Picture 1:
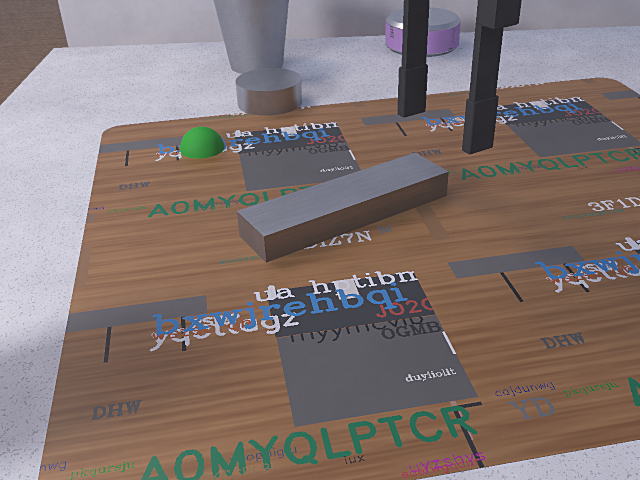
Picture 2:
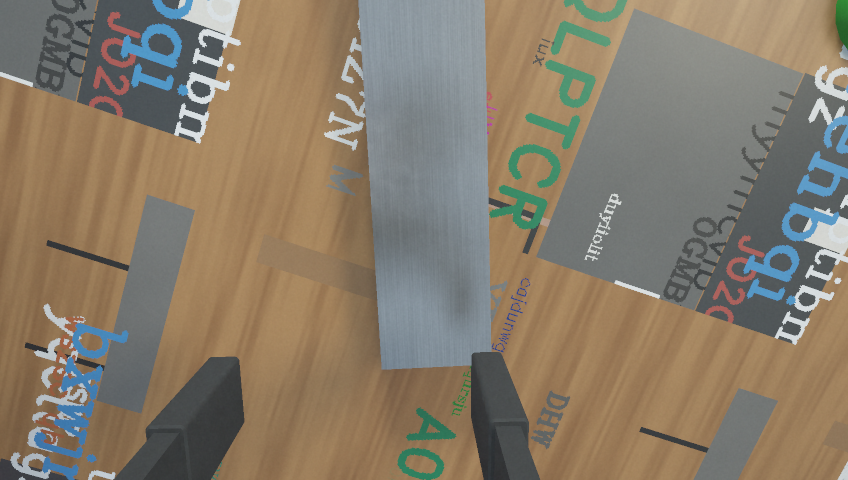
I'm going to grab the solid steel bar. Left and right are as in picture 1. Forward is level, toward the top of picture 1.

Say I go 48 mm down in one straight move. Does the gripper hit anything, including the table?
Yes
